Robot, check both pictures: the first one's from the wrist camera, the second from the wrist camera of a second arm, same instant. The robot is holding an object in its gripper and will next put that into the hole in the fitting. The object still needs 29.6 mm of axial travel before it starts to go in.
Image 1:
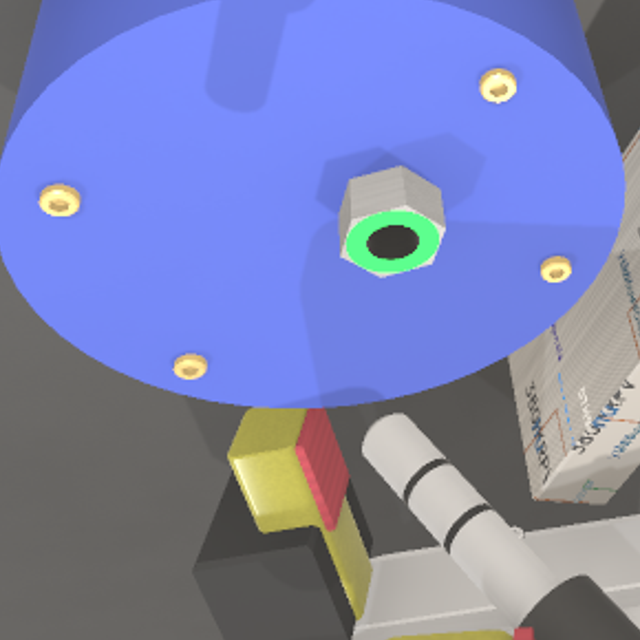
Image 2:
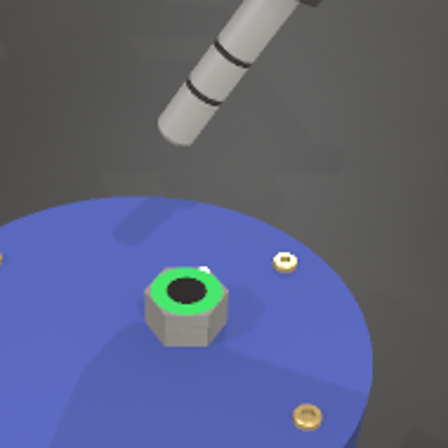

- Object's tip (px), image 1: (381, 431)
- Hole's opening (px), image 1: (393, 242)
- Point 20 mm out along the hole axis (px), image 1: (404, 365)
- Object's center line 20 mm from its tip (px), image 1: (488, 551)
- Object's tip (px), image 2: (172, 135)
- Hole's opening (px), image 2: (186, 290)
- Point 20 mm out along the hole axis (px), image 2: (188, 195)
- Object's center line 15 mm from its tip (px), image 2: (226, 61)
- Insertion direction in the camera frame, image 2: [-0.04, 0.76, 0.65]
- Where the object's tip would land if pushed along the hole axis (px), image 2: (170, 282)
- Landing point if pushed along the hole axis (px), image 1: (368, 238)

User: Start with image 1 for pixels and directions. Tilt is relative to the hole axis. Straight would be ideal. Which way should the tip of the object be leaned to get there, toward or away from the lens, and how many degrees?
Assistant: Toward the lens, 7°

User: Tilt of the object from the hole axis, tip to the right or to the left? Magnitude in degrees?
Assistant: 30° left

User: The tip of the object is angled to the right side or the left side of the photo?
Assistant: It is angled to the left side.

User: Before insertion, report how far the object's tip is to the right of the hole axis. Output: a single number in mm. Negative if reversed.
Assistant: -3

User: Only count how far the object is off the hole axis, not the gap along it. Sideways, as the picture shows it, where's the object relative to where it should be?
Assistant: Too far left

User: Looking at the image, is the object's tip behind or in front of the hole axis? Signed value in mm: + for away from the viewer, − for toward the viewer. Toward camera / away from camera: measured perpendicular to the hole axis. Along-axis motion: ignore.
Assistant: -1

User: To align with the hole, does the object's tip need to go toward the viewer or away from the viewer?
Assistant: Away
